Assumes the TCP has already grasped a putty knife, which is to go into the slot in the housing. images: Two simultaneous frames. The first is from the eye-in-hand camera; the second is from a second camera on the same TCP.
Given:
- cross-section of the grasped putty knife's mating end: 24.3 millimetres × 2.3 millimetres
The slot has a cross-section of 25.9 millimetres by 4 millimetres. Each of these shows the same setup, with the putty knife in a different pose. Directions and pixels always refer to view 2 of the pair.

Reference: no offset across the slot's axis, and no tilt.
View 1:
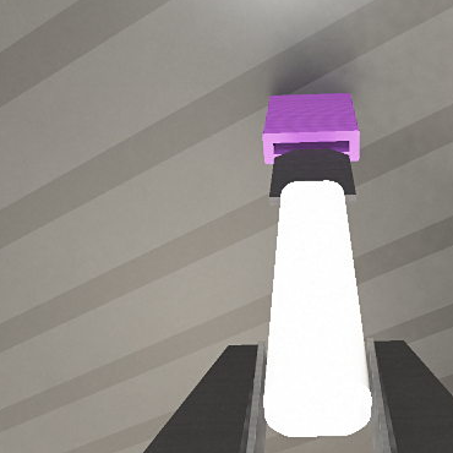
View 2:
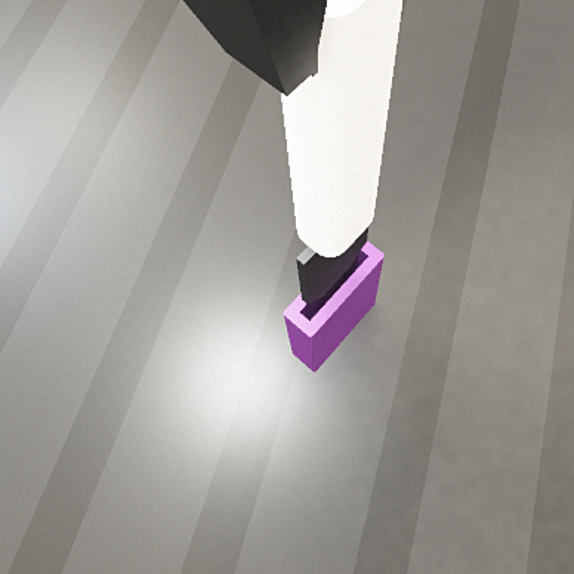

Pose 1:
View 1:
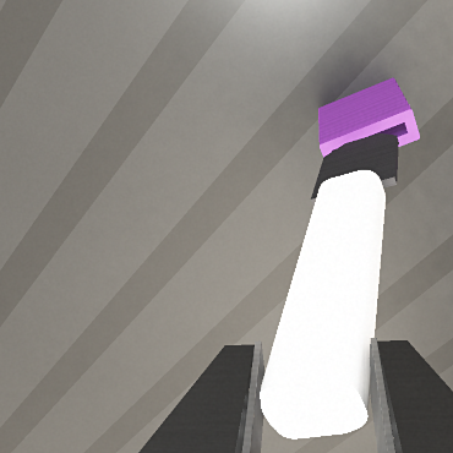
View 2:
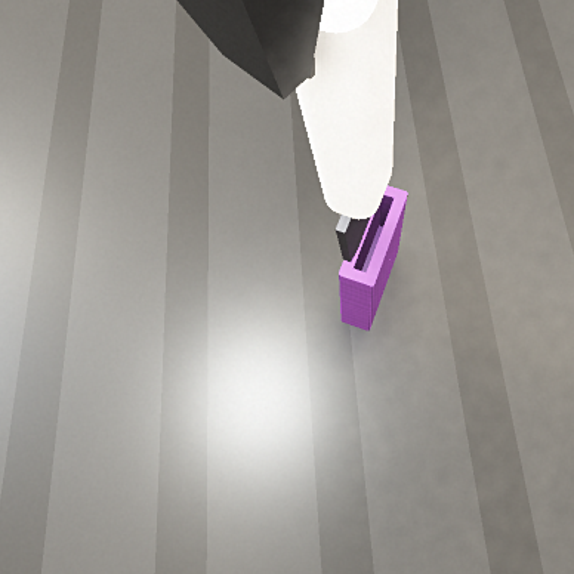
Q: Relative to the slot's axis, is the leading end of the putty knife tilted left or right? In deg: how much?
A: Right, 2°
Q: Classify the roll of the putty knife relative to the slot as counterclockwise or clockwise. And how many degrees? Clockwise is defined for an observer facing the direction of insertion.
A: Clockwise, 2°
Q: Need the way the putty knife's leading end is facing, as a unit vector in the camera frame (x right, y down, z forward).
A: [0.08, 0.31, 0.95]

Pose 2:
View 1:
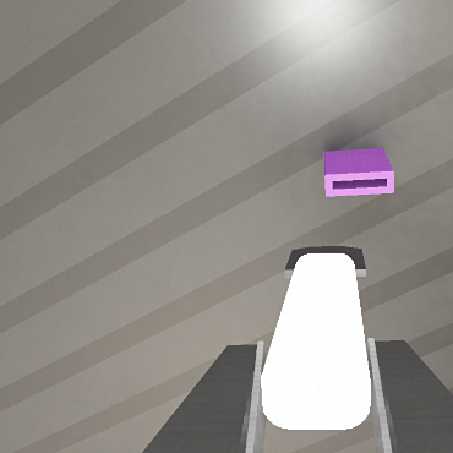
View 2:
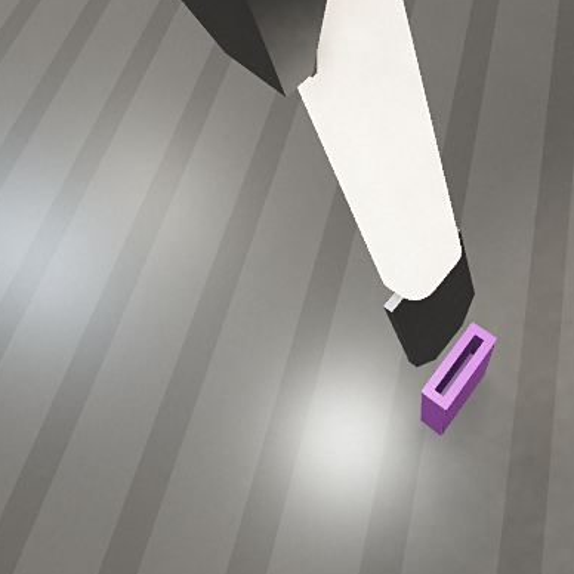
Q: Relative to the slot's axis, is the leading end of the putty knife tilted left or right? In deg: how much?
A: Right, 12°
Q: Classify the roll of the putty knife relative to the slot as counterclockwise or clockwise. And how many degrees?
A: Clockwise, 2°
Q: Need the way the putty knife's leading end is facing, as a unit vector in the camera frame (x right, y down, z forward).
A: [0.28, 0.58, 0.76]

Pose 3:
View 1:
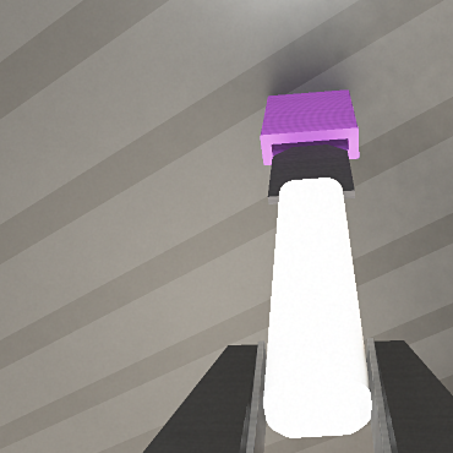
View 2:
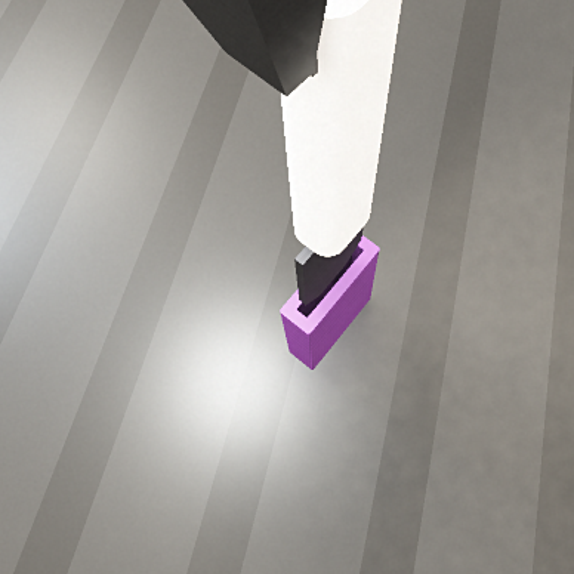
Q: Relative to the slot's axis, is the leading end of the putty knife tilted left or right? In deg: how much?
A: 0°
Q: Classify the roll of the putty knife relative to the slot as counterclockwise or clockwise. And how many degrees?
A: 0°
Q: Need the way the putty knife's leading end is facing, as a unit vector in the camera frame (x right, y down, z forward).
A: [-0.01, 0.44, 0.90]

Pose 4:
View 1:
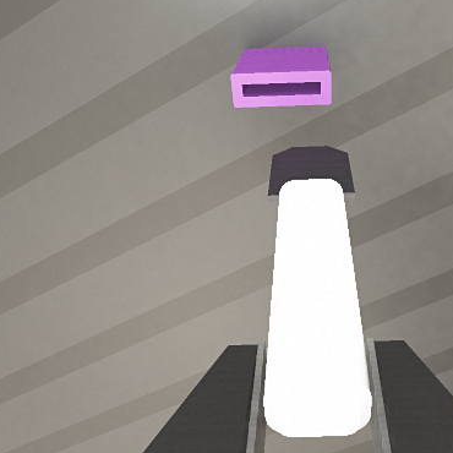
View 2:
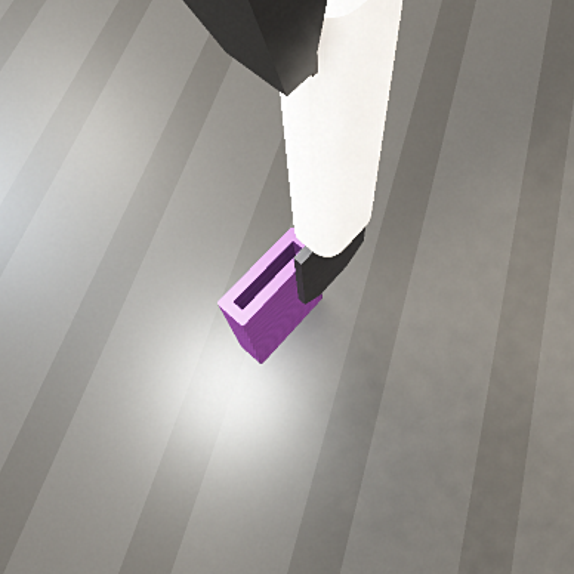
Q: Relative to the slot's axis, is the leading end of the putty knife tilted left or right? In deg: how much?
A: Left, 2°
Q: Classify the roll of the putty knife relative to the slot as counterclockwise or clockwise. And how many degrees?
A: 0°
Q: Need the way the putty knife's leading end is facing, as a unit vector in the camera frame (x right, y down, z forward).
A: [-0.01, 0.44, 0.90]

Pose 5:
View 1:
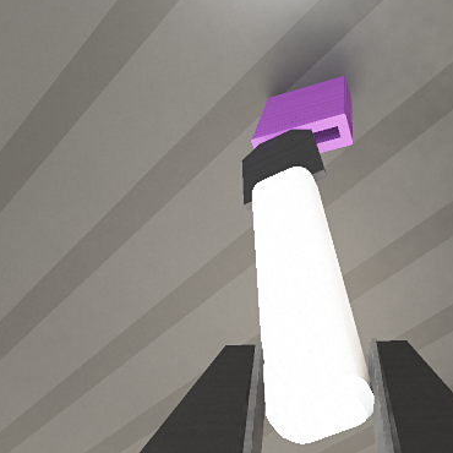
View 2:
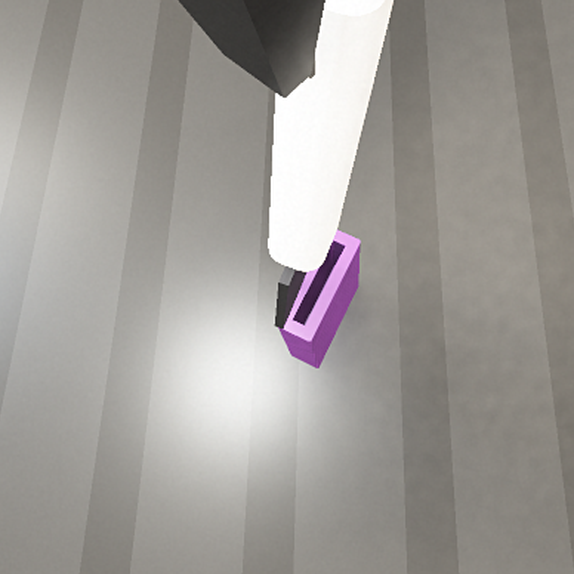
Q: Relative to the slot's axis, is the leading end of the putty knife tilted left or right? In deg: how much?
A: Left, 9°
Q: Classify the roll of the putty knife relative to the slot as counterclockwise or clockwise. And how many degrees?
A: Counterclockwise, 6°
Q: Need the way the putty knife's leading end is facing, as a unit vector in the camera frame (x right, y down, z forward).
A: [-0.11, 0.48, 0.87]
